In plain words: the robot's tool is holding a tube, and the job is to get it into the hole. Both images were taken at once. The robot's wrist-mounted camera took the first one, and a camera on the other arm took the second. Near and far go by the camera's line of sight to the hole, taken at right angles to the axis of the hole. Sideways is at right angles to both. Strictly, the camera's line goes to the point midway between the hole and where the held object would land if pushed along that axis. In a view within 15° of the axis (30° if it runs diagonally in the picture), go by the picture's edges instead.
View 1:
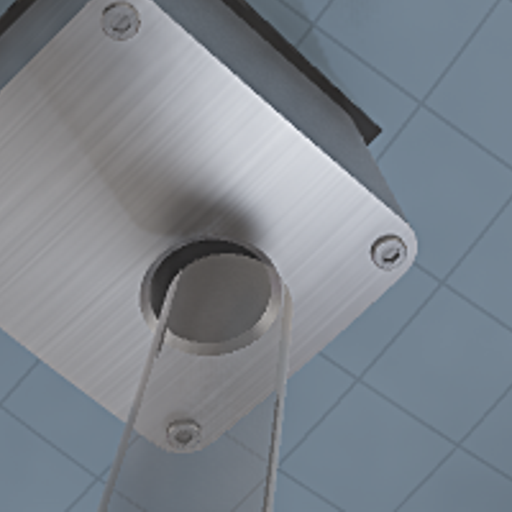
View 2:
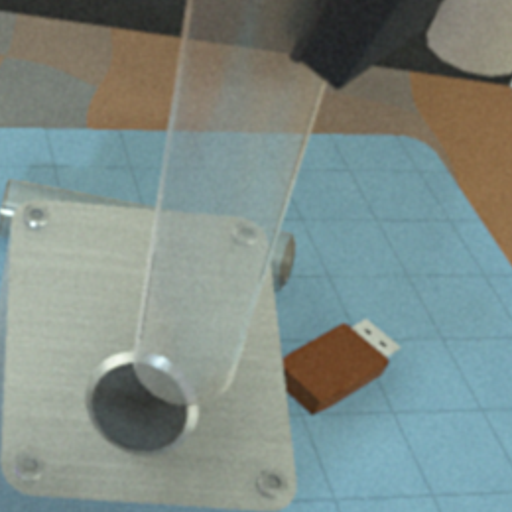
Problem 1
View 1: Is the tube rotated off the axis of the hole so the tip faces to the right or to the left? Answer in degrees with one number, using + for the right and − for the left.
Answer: +9.6
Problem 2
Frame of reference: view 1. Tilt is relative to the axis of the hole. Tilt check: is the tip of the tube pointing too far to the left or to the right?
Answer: right
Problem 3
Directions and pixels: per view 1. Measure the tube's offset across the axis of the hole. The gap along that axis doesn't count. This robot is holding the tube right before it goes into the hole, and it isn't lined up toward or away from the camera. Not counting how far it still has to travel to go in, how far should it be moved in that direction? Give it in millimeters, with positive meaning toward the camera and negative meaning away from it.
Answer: -5 mm
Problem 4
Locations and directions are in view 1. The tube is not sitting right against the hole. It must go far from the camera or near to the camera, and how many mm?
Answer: Far from the camera, by 5 mm.
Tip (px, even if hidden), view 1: [229, 305]
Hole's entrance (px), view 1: [210, 297]
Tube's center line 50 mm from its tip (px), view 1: [188, 500]
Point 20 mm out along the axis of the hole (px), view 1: [219, 357]
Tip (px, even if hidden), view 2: [183, 365]
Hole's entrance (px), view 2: [141, 402]
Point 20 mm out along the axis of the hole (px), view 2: [165, 358]
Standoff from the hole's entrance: 13 mm
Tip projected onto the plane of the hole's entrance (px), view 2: [166, 393]
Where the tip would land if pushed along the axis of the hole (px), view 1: [223, 268]
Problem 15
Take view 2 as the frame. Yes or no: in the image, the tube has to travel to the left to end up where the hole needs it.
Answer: Yes
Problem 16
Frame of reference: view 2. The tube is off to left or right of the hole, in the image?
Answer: Right
